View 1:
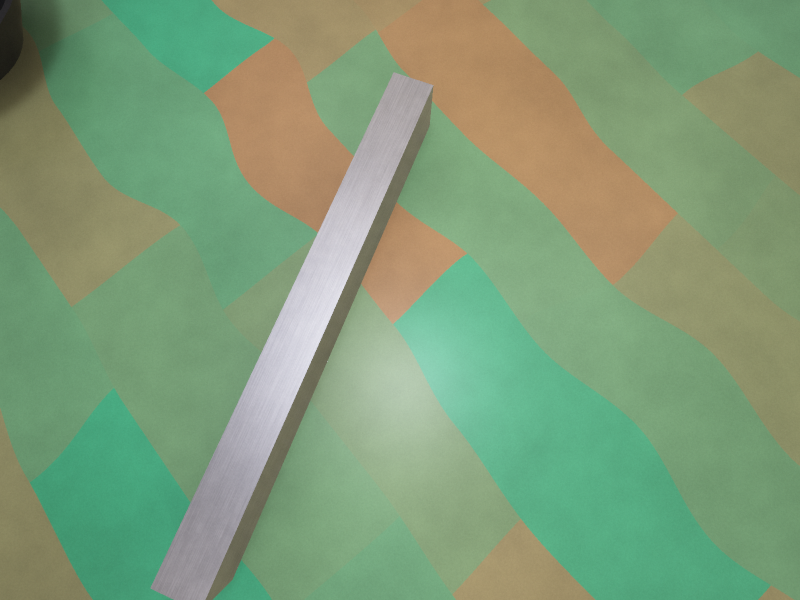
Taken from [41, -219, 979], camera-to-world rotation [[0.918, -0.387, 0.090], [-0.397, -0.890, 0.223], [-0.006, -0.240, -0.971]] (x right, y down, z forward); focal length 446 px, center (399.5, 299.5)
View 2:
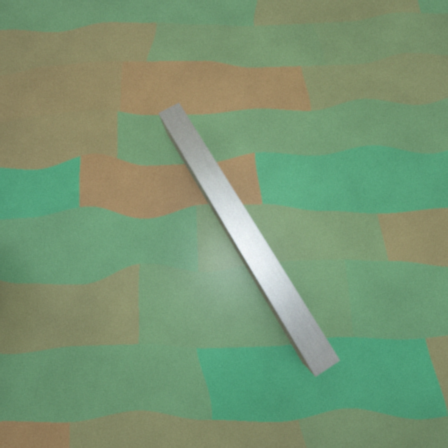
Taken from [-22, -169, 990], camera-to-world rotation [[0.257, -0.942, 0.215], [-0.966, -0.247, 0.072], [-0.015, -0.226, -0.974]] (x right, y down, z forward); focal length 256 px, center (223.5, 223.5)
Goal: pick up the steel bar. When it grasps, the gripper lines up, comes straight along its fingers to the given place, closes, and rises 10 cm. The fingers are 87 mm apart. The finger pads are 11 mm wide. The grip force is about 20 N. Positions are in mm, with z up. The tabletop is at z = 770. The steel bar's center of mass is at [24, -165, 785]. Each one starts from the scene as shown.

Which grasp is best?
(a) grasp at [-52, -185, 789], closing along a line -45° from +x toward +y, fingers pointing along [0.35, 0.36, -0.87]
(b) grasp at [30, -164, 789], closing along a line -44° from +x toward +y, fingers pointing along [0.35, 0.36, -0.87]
(b)
